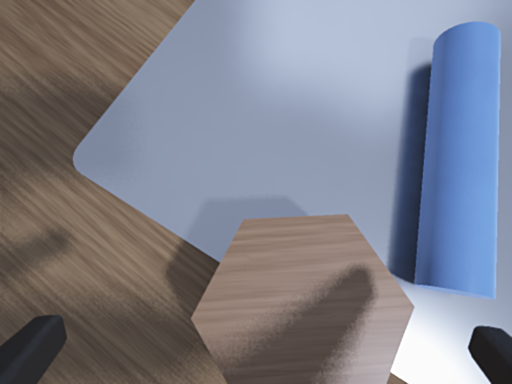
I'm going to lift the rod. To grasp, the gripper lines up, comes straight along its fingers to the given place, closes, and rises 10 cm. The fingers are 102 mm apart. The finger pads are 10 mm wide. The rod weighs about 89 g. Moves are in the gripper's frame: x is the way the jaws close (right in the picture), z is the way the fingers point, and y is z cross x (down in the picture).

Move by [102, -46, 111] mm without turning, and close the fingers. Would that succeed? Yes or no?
Yes
